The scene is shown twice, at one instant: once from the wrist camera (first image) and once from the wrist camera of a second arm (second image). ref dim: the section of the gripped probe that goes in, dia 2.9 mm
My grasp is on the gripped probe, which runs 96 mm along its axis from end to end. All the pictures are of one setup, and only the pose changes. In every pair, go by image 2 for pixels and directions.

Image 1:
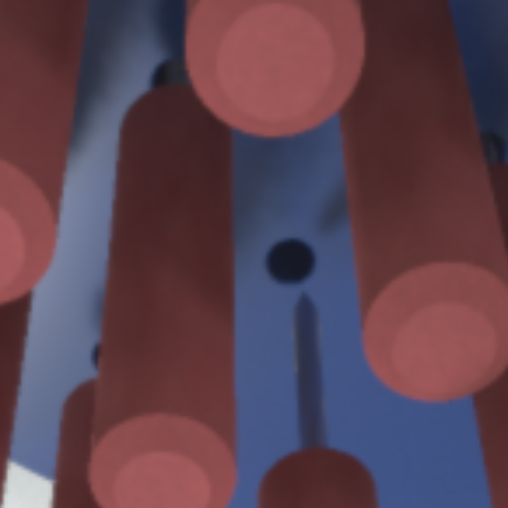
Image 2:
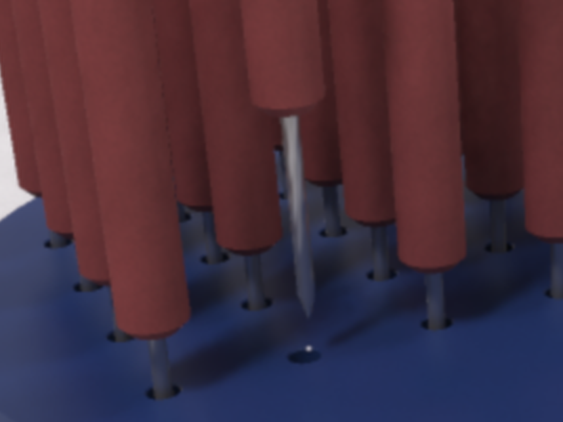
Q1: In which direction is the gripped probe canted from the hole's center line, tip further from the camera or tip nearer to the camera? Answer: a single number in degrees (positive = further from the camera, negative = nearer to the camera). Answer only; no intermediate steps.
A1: -0.1
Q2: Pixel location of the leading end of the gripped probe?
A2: (308, 317)
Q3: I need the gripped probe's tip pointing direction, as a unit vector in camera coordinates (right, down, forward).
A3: [0.04, 0.92, 0.39]

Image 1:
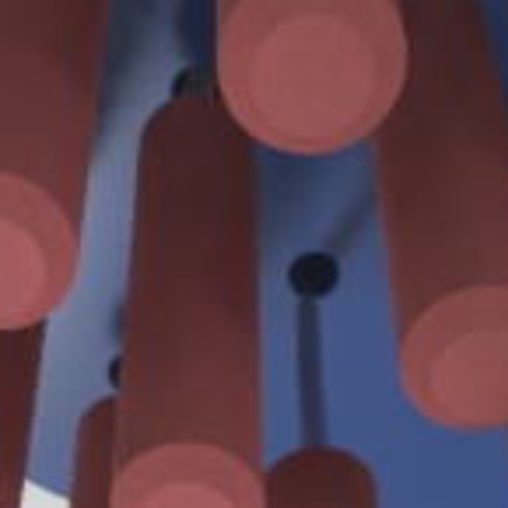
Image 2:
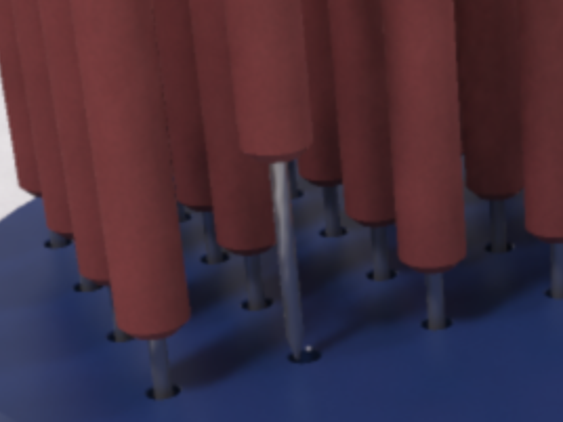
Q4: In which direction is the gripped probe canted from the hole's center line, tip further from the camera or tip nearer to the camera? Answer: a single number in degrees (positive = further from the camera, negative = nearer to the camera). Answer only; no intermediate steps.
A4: 0.1
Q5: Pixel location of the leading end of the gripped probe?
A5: (297, 359)
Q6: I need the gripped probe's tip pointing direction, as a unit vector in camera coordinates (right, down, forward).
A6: [0.04, 0.92, 0.40]

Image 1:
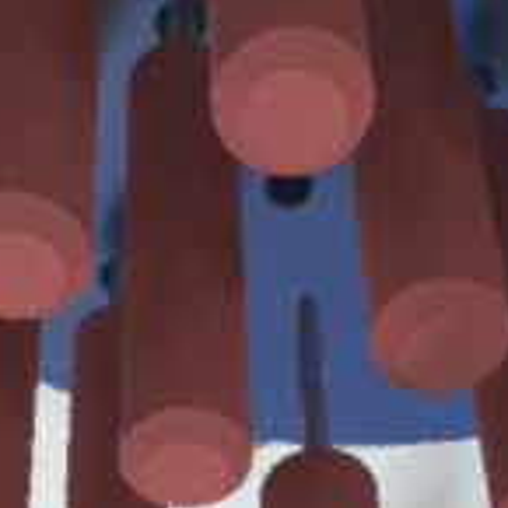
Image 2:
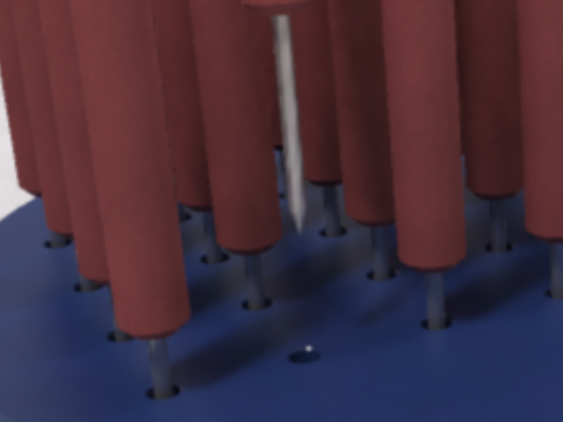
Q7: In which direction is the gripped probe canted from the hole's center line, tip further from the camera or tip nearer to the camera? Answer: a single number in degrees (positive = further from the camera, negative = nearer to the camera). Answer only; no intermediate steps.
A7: -7.2
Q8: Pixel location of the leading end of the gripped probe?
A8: (300, 234)
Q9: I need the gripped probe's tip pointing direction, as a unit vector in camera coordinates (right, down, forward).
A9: [0.05, 0.96, 0.28]

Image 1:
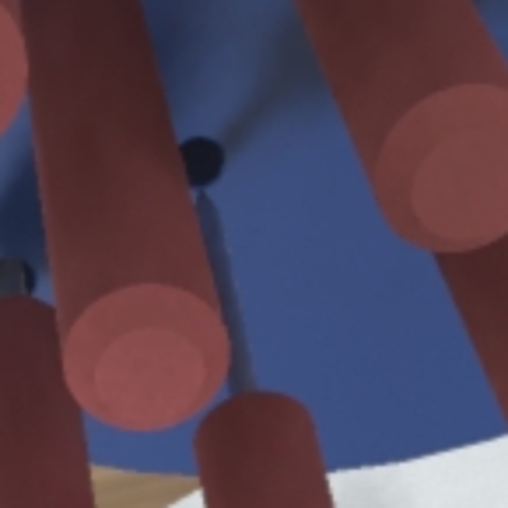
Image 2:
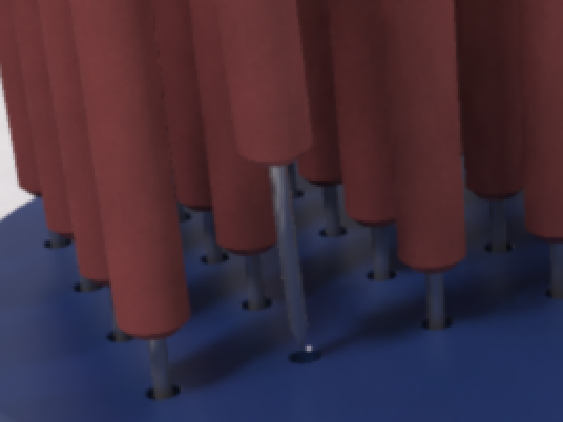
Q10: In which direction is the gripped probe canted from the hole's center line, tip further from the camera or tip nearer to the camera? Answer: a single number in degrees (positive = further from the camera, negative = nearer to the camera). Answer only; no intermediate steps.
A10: 8.3
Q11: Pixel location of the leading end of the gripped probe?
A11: (301, 347)
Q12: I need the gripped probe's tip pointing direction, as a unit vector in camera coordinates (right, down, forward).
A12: [0.04, 0.85, 0.52]

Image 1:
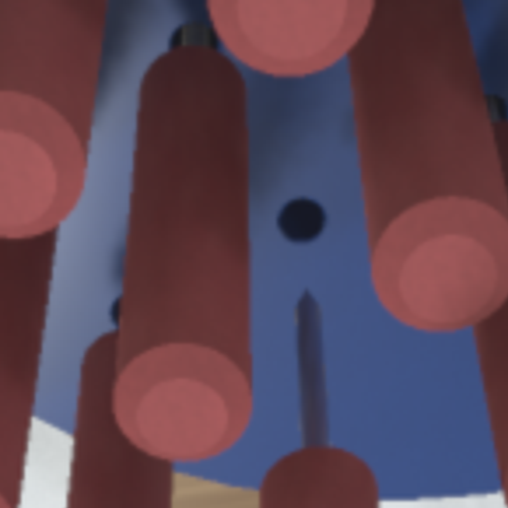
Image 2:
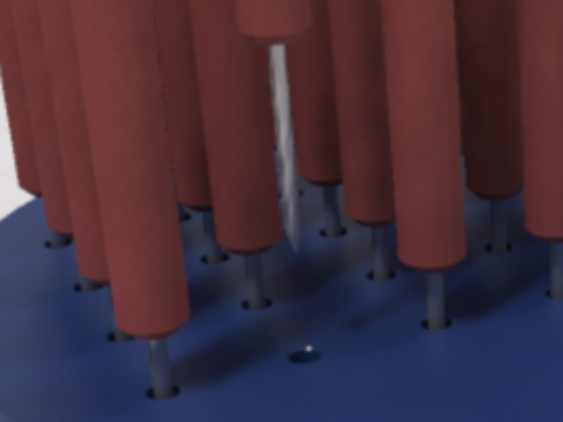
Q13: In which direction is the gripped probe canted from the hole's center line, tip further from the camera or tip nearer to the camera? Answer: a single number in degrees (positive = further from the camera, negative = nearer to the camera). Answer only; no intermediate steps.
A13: 0.1
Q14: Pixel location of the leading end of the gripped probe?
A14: (296, 252)
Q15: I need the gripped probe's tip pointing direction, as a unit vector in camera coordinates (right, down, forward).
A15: [0.04, 0.92, 0.40]
